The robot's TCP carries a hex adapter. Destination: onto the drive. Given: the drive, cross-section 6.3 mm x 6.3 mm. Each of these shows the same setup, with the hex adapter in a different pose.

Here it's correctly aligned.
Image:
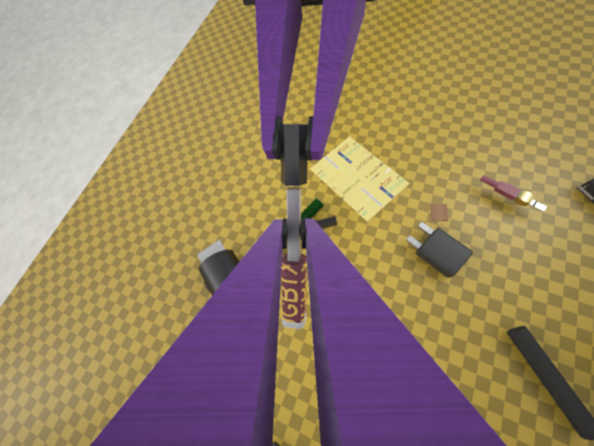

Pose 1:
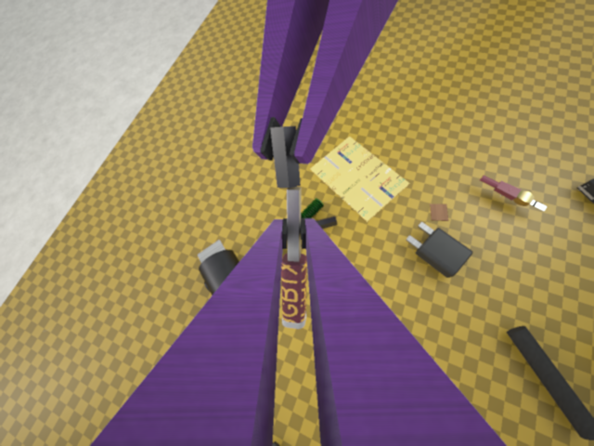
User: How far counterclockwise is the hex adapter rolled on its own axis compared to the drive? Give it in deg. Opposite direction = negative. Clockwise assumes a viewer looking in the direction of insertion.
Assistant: -17
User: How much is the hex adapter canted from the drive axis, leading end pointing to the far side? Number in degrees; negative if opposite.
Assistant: -1
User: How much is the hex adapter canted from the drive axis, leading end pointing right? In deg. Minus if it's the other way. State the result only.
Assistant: 5
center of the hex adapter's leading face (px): [288, 185]
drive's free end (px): [294, 188]
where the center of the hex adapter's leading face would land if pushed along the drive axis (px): [288, 188]
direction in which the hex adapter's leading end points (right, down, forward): [0.08, 0.93, 0.36]

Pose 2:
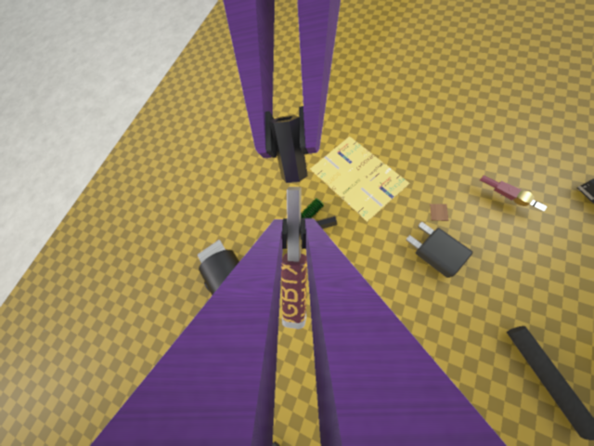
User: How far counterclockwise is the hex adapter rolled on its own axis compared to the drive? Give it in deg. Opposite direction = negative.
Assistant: 0
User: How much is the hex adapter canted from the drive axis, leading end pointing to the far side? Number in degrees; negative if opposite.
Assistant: 12
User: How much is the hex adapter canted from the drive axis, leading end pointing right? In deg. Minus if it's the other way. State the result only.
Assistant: 9
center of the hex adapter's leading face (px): [294, 177]
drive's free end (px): [294, 188]
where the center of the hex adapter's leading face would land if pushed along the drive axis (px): [294, 189]
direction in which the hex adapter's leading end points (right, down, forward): [0.16, 0.82, 0.55]

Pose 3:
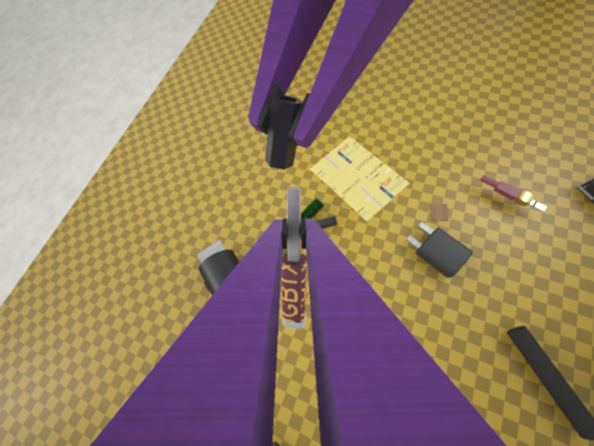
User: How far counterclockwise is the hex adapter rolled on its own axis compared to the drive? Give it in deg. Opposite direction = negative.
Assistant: 5
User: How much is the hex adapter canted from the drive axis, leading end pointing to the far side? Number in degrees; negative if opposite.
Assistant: 16
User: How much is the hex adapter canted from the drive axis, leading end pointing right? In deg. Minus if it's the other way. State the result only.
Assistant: -9
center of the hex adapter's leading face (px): [279, 163]
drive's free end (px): [294, 188]
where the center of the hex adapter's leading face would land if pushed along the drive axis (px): [279, 191]
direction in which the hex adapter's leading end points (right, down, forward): [-0.17, 0.78, 0.61]

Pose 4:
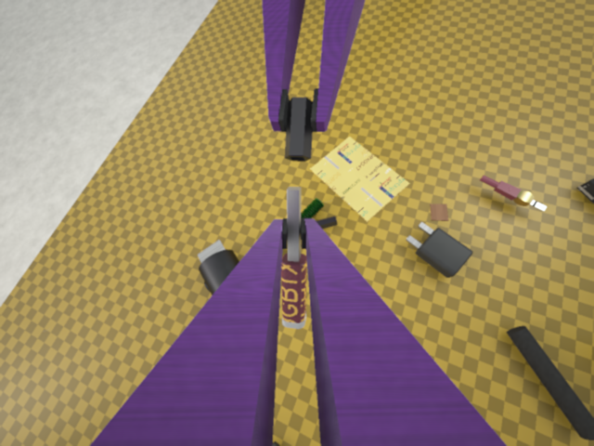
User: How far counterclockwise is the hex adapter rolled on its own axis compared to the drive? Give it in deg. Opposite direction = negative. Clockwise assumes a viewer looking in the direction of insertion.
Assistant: 0
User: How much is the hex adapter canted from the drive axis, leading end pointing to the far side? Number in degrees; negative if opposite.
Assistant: -22
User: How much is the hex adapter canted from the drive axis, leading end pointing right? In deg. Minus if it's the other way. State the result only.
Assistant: -3
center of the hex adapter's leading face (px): [297, 158]
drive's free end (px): [294, 188]
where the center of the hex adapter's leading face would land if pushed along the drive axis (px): [297, 186]
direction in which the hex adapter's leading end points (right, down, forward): [-0.06, 1.00, 0.01]

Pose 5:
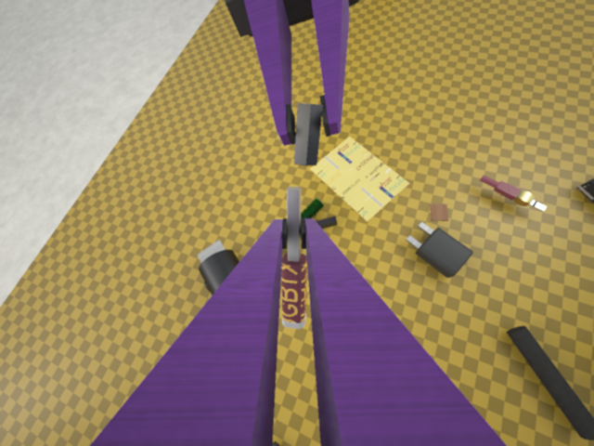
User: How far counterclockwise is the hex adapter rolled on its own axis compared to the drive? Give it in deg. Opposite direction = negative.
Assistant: -20
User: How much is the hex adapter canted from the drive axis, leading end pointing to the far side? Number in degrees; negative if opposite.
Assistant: 0
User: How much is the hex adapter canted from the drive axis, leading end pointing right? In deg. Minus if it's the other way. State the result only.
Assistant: -4
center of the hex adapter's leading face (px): [305, 163]
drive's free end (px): [294, 188]
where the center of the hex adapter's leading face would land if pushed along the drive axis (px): [304, 185]
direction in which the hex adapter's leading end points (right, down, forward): [-0.07, 0.92, 0.38]

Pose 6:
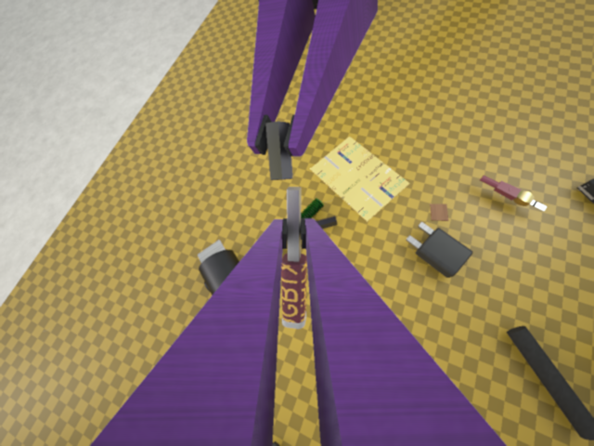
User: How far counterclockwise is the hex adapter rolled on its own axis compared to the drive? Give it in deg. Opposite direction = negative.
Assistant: -12
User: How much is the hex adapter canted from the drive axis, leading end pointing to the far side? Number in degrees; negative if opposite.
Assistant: -11
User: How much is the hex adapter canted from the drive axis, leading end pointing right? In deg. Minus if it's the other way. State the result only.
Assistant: 3
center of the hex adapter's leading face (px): [281, 179]
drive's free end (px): [294, 188]
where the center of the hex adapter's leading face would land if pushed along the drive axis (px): [281, 185]
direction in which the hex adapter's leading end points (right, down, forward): [0.06, 0.98, 0.20]

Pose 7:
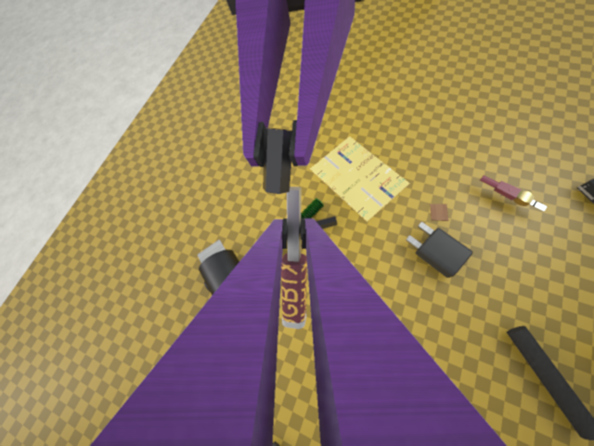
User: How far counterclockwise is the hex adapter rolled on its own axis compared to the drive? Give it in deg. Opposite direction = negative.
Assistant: -2
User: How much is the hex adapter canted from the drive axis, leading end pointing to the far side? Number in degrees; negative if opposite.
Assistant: 0
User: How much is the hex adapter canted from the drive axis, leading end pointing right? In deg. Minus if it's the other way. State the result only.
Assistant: -5
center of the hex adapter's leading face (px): [275, 190]
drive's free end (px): [294, 188]
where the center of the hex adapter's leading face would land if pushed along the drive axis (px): [276, 191]
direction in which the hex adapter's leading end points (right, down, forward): [-0.08, 0.92, 0.38]
